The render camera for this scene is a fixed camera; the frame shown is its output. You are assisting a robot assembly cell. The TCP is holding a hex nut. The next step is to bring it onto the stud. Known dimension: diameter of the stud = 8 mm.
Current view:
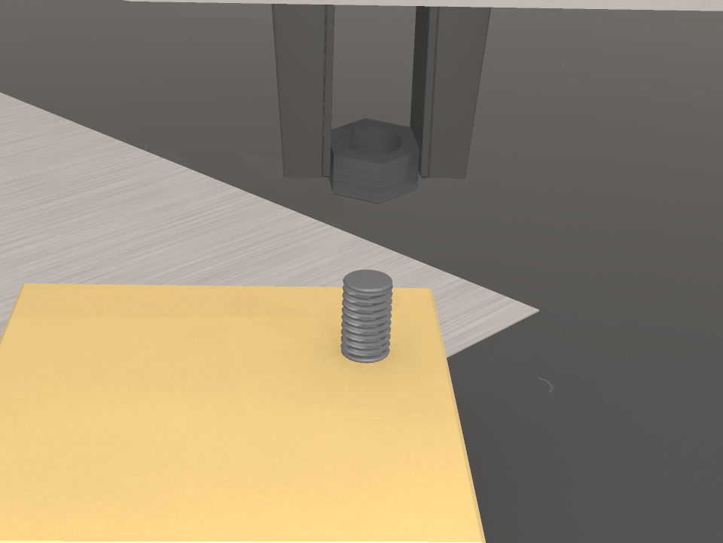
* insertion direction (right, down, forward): [-0.03, 0.91, 0.41]
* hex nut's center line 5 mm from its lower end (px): (372, 151)
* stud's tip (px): (368, 279)
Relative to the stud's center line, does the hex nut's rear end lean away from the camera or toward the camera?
toward
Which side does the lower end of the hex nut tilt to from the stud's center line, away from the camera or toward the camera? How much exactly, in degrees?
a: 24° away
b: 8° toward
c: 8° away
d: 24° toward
c
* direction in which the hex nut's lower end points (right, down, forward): [-0.03, 0.84, 0.54]
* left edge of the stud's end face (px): (343, 278)
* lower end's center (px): (371, 180)
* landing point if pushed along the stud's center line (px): (367, 279)
